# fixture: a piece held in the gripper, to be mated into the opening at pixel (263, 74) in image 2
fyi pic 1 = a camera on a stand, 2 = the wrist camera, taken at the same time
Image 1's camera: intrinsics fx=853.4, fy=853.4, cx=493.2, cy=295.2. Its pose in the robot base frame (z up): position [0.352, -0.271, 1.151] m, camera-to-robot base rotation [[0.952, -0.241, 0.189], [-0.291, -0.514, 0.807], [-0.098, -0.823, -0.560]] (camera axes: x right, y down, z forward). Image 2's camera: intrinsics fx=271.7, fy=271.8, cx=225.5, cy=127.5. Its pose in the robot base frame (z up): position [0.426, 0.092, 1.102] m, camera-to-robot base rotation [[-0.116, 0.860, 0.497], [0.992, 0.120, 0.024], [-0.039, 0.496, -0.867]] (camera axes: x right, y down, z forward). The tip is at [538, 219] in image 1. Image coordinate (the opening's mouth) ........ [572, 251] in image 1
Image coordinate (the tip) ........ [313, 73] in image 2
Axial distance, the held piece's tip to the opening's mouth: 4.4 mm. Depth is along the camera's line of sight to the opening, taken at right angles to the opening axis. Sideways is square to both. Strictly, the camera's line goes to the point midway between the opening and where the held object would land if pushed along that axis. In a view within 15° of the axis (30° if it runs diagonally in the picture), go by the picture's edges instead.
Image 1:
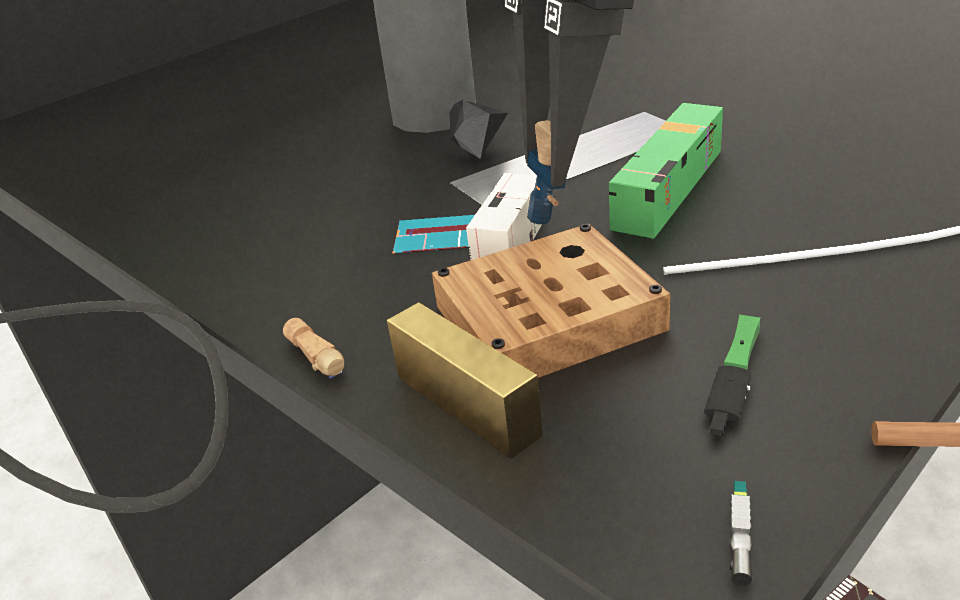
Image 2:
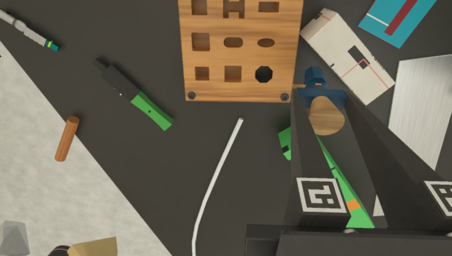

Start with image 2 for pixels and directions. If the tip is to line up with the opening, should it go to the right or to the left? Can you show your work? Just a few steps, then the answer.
Tip at [313, 73], opening at [263, 74]
Gap along the axis ≈ 4.4 mm
Pushed straight in, it lands at [312, 71]
Its miss has a component of 44.6 px to the right
Scale that way ≈ 1.33 px/mm
Offset = 44.6 / 1.33 = 33.5 mm
Answer: left
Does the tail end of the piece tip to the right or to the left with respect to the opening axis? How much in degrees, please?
left, 10 degrees
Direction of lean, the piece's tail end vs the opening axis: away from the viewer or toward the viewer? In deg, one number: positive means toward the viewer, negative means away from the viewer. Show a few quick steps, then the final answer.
If it were straight, the piece would be seen about 24° from end-on
It's seen about 31° from end-on
Its tail end leans 31 - 24 = 7° away from the viewer, so its tip points toward the viewer
Answer: -7
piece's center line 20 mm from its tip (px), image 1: [543, 189]
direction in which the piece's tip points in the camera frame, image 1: [-0.11, 0.82, 0.56]
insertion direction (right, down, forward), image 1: [0.10, 0.82, 0.56]
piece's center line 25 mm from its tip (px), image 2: [317, 91]
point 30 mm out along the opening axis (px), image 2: [267, 88]
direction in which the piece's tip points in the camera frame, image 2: [0.12, -0.65, 0.75]
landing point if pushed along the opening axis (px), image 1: [539, 225]
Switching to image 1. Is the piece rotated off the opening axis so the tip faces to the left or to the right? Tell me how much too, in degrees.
left, 12 degrees
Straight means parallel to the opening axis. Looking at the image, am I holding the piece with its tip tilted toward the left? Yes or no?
Yes
